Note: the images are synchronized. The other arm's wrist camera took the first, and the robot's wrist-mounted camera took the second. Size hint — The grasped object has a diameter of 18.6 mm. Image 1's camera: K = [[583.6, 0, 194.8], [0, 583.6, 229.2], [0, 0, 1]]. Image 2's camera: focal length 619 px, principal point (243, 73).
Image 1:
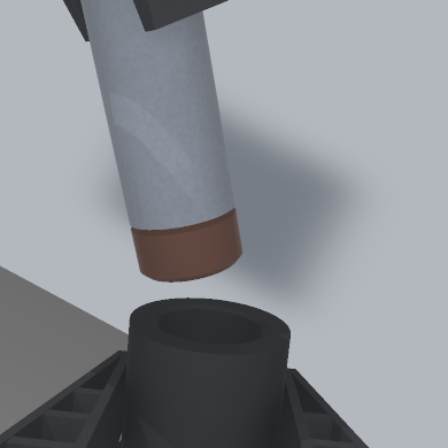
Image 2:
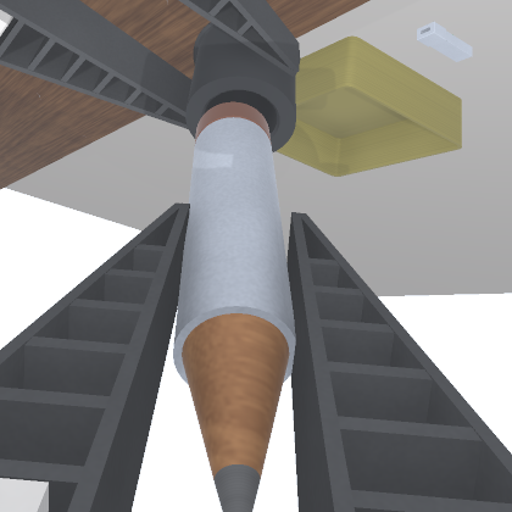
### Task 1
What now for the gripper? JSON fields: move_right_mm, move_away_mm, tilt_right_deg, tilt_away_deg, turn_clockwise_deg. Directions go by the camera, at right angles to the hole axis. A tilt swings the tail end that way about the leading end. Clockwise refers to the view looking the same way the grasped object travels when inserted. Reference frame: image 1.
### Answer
{"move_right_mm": 4.3, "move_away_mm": 4.8, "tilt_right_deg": 15, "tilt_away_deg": 6, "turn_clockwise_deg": 0}
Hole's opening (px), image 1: (210, 322)
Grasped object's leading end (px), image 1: (192, 263)
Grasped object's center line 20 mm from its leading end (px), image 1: (170, 153)
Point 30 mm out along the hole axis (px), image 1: (224, 164)
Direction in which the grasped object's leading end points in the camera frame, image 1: [0.18, 0.95, 0.27]
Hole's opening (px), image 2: (240, 120)
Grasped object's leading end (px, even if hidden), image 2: (232, 133)
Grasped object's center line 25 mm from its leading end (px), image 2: (233, 187)
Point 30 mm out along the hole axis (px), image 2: (232, 204)
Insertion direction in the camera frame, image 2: [0.06, -0.61, 0.79]
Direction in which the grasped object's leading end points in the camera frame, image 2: [-0.02, -0.38, 0.93]
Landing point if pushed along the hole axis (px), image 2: (236, 102)
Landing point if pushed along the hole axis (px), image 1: (186, 329)
